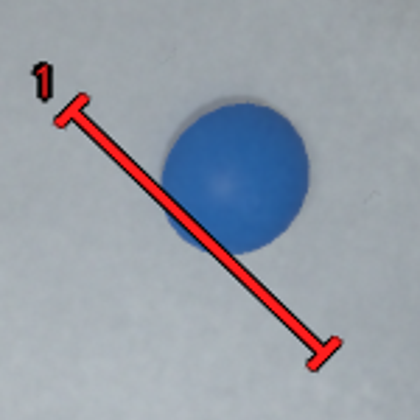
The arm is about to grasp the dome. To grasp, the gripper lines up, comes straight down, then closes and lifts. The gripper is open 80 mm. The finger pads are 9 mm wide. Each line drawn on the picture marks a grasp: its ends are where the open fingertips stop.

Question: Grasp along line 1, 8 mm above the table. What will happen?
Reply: It slips out of the fingers as they lift.
